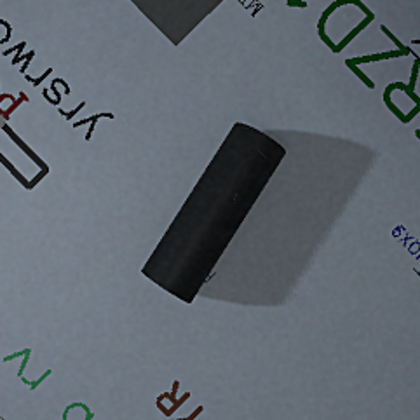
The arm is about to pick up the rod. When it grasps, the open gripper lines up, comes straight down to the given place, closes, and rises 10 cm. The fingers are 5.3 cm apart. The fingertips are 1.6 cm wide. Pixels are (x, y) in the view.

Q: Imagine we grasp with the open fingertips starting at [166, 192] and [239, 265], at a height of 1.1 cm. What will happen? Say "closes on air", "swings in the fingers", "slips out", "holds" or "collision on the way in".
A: holds
